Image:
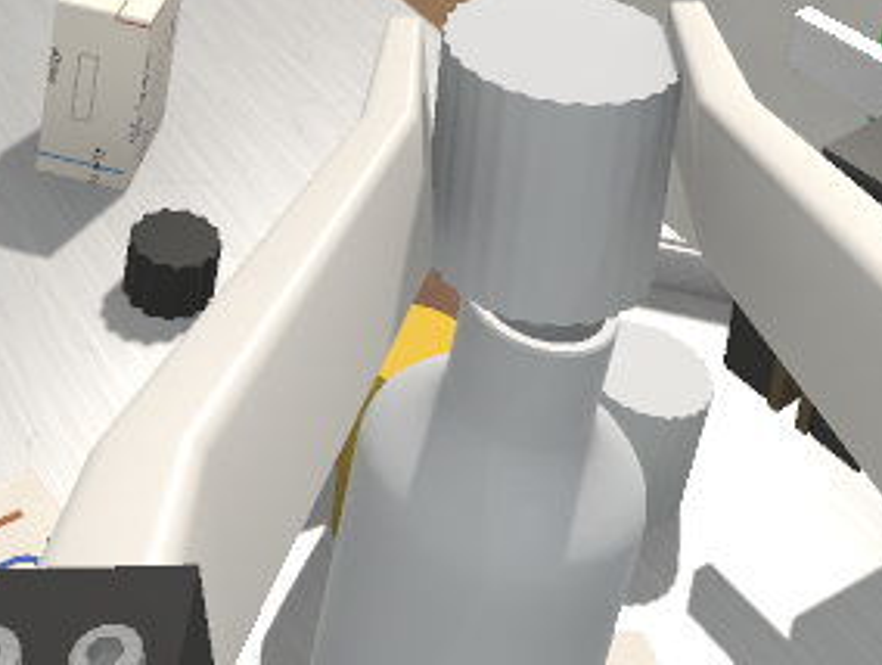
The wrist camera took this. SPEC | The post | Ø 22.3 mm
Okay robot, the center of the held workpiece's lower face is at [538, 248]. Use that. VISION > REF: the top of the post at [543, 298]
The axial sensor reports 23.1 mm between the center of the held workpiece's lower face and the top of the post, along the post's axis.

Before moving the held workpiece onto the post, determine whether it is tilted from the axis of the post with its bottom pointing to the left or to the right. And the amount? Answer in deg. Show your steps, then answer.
Bottom at [538, 248]
20 mm back along its center line: [555, 106]
If it were straight, that would be at [572, 109]
The difference has a component of 17.5 px to the left
At about 8.5 px/mm, that's 17.5 / 8.5 = 2.1 mm
Its rear end leans asin(2.1 / 20) = 6° that way, so its bottom points to the right
=> 6 deg right
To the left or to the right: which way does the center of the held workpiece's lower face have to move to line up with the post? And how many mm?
2.1 mm right
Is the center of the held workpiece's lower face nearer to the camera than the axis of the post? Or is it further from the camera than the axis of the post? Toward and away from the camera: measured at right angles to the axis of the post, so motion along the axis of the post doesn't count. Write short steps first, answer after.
Bottom at [538, 248], post at [543, 298]
Gap along the axis ≈ 23.1 mm
Pushed straight on, it lands at [501, 399]
Its miss has a component of 108.7 px nearer to the camera
Scale that way ≈ 4.82 px/mm
Offset = 108.7 / 4.82 = 22.6 mm
=> Nearer
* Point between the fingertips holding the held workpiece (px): [548, 85]
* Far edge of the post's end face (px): [553, 255]
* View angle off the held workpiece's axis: 55 deg
